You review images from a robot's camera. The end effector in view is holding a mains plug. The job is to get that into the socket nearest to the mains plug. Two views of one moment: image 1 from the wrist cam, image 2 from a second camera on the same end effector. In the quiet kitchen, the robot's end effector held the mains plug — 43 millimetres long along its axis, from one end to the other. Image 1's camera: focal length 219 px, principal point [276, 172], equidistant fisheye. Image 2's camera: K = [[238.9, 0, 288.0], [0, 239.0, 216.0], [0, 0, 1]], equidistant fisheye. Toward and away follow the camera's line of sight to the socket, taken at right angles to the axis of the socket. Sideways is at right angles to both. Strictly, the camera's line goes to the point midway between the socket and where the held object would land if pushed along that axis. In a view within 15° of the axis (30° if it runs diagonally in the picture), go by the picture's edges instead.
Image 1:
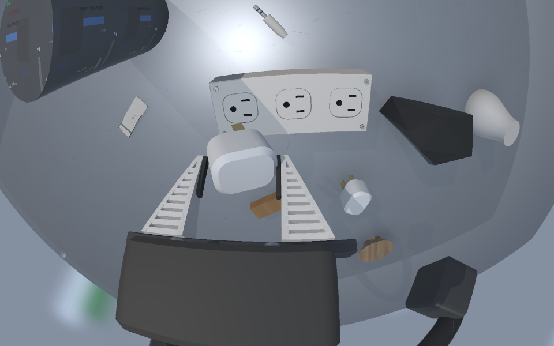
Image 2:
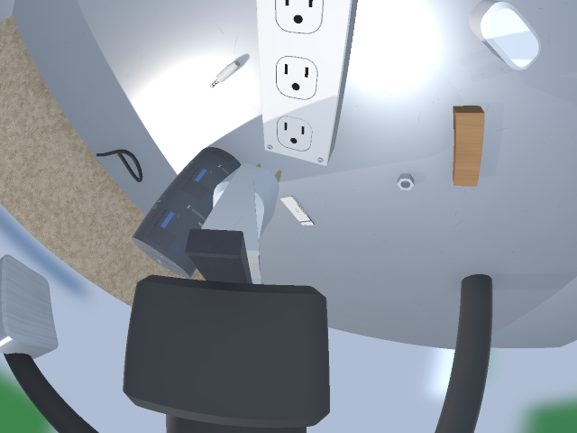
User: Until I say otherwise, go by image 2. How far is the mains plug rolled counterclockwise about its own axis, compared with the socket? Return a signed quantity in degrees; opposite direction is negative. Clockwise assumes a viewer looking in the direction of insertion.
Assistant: -4

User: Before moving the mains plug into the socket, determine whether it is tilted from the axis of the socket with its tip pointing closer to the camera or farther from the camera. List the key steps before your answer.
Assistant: Tip at [267, 179]
10 mm back along its center line: [261, 186]
If it were straight, that would be at [260, 191]
The difference has a component of 3.7 px closer to the camera
At about 1.04 px/mm, that's 3.7 / 1.04 = 3.6 mm
Its tail end leans asin(3.6 / 10) = 21° that way, so its tip points farther from the camera
Answer: farther
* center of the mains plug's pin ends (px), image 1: [229, 135]
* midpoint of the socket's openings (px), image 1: [240, 108]
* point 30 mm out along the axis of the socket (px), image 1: [233, 122]
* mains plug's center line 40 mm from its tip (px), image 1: [245, 171]
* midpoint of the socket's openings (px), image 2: [293, 134]
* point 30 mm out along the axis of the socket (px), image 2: [277, 160]
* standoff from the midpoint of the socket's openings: 47.4 mm
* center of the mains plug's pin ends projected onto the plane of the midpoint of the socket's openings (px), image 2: [295, 134]
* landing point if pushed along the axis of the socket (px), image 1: [240, 109]
